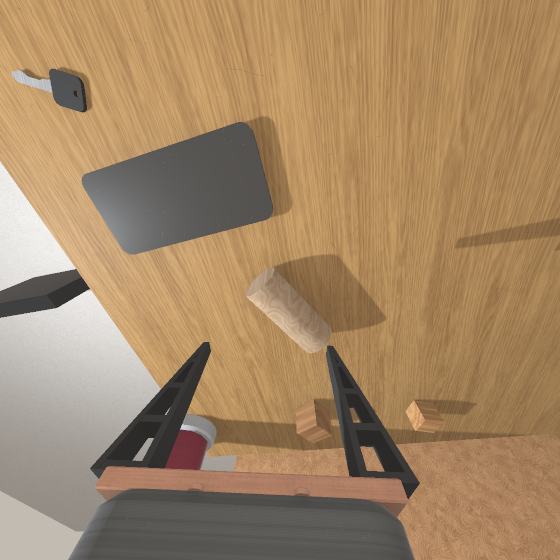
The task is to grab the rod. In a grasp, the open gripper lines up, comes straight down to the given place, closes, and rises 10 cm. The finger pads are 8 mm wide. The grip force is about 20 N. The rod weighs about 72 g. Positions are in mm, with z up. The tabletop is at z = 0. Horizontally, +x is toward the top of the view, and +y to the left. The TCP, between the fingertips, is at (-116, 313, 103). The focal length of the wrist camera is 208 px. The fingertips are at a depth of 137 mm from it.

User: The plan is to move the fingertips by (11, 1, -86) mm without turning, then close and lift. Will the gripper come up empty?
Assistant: Yes.

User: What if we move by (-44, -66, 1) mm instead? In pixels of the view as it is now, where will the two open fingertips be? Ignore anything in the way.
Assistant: (305, 392) and (409, 396)

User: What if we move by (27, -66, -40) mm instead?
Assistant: (307, 283) and (408, 286)
